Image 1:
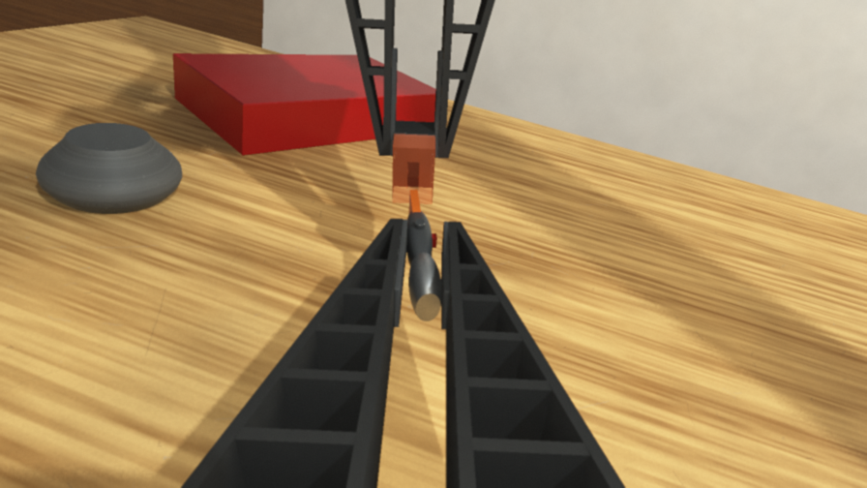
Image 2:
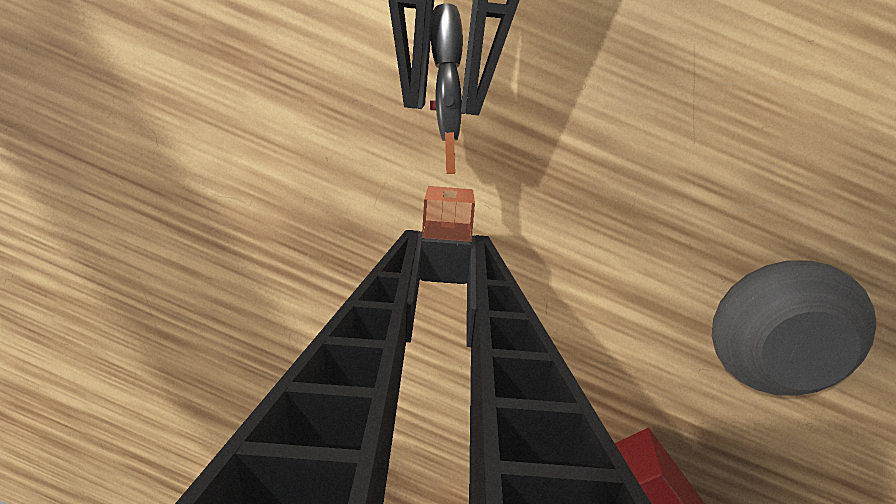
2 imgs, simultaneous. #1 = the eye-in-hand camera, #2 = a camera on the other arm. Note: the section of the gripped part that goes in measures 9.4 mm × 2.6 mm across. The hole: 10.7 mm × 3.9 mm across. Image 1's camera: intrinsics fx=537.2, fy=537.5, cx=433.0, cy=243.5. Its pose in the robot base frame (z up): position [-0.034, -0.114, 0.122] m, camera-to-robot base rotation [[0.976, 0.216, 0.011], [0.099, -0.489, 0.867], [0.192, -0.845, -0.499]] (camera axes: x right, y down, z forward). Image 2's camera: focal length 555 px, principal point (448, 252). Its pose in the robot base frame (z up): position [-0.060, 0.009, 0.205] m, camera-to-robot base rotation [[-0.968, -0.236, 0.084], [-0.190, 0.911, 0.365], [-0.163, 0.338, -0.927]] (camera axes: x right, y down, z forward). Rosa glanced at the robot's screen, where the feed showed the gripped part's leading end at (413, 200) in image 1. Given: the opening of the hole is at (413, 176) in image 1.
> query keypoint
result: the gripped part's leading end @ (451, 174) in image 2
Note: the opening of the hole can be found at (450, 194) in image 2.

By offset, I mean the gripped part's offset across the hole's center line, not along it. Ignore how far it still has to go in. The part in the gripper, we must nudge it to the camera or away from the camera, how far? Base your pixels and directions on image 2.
To the camera, 6 mm.
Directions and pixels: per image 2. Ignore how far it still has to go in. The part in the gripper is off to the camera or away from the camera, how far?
Away from the camera, 6 mm.
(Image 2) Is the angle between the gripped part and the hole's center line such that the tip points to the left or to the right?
Right
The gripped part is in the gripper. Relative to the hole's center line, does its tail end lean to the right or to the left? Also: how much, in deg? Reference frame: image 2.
6° left
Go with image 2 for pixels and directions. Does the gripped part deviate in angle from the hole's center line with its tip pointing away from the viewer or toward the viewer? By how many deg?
9° toward
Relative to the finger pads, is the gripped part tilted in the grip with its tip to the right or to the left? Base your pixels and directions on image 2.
Right
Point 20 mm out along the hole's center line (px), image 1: (412, 207)
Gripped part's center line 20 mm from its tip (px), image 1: (418, 240)
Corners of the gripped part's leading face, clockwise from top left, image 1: (409, 189), (417, 189), (416, 210), (408, 210)
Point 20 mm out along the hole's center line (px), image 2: (455, 123)
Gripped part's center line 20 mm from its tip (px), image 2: (448, 105)
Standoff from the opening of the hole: 5 mm
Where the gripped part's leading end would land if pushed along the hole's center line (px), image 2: (449, 190)
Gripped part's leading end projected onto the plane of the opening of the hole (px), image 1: (413, 193)
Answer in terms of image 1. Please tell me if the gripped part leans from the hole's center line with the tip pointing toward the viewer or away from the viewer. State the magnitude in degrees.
9° toward
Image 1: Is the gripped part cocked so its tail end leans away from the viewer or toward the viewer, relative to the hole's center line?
Away
